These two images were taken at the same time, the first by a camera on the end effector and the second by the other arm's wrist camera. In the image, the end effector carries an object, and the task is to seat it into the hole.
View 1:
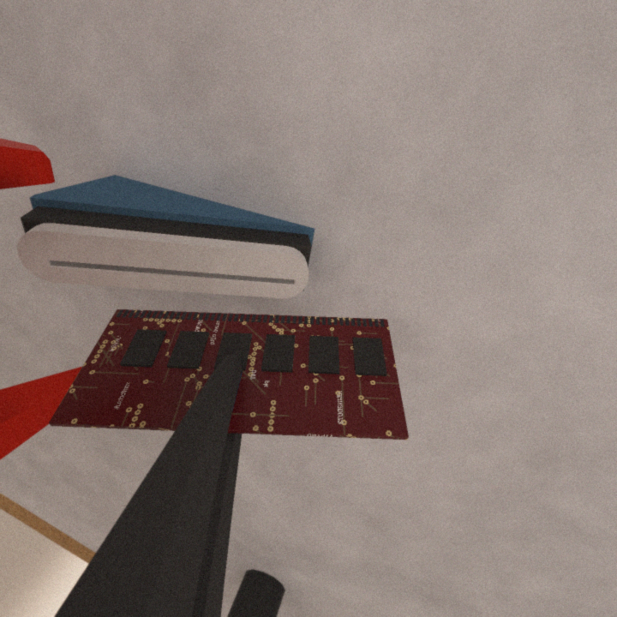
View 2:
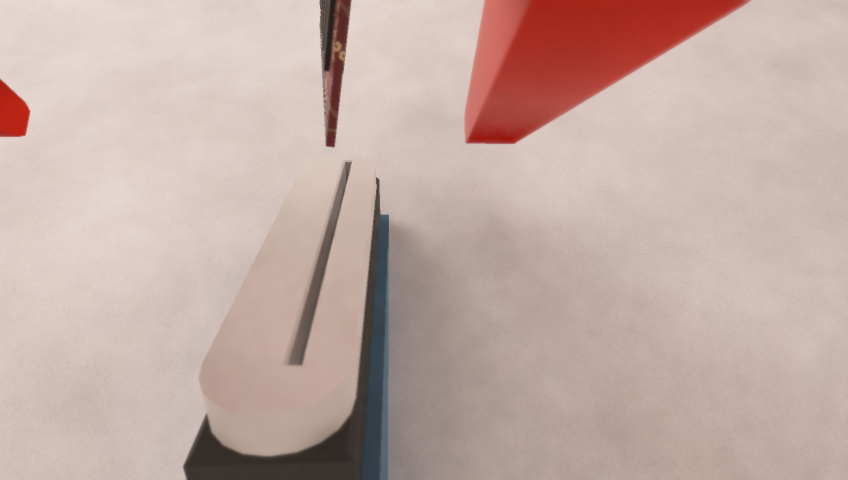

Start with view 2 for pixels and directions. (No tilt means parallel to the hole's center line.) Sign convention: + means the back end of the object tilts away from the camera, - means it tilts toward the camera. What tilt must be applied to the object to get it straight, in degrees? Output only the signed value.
+8
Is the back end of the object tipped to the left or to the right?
right
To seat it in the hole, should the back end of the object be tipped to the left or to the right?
left
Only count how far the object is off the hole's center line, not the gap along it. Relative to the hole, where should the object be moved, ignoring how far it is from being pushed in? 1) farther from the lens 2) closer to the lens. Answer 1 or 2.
2
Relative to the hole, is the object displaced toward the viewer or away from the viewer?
Away from the viewer
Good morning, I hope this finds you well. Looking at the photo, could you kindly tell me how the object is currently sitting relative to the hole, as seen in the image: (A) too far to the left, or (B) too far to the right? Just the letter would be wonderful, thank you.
B
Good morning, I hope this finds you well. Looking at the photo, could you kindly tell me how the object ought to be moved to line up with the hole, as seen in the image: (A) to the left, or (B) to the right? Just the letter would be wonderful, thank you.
A
